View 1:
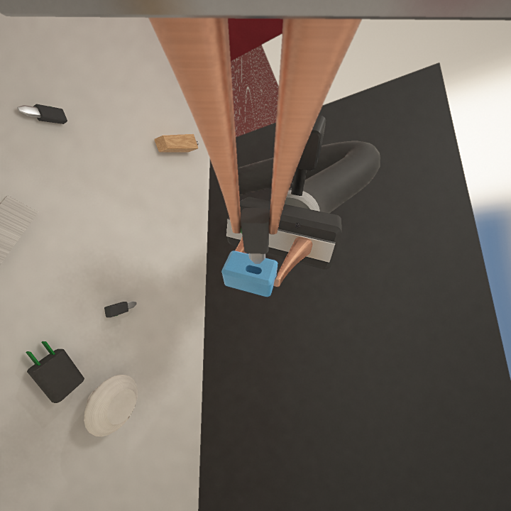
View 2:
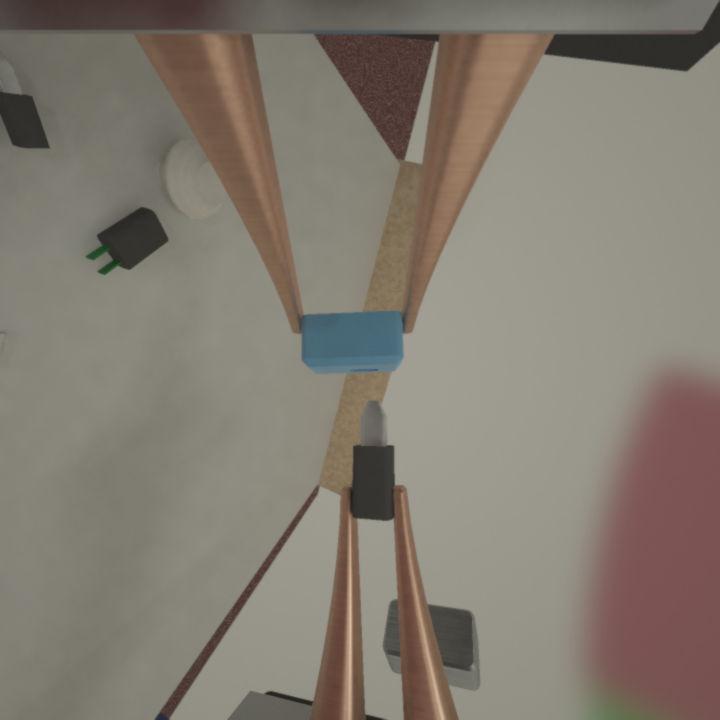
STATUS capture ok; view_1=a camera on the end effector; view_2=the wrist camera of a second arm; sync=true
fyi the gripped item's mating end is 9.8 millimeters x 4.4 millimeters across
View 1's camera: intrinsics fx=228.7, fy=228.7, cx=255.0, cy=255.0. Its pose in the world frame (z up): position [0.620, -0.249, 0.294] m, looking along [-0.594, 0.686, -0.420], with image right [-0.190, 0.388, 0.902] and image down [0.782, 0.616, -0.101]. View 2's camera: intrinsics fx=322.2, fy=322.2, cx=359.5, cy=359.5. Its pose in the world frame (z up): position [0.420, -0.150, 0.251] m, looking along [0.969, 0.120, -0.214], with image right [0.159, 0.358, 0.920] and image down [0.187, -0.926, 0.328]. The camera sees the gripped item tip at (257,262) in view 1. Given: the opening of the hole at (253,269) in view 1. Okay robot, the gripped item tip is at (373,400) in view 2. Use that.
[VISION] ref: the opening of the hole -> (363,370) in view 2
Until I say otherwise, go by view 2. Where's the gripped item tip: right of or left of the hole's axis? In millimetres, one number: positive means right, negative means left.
3
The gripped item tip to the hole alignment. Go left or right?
left
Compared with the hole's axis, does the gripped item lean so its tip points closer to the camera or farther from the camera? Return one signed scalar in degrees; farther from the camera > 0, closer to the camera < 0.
0
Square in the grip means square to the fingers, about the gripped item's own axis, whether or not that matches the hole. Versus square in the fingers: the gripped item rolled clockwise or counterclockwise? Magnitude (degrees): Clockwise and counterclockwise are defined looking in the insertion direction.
2° clockwise
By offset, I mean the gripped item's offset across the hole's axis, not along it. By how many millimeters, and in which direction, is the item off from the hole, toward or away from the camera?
2 mm away from the camera
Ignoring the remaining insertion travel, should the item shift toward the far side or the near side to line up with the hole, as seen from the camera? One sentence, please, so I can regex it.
It should shift toward the near side.
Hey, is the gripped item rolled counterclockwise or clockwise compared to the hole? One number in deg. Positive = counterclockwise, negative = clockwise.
13
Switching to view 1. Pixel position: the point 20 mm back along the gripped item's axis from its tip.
(256,241)
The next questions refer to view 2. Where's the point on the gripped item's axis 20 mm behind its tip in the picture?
(373,457)
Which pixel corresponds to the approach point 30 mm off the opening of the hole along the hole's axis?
(366,454)
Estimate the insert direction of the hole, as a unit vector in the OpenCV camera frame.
[-0.03, -0.98, 0.19]
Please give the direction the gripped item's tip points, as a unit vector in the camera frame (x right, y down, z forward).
[0.00, -0.98, 0.19]
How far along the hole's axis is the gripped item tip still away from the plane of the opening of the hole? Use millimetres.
11 mm
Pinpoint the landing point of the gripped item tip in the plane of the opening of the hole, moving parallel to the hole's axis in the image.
(372,370)
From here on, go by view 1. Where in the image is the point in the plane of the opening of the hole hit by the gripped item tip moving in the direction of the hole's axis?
(257,272)
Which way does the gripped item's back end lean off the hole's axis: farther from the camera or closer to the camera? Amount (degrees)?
1° farther
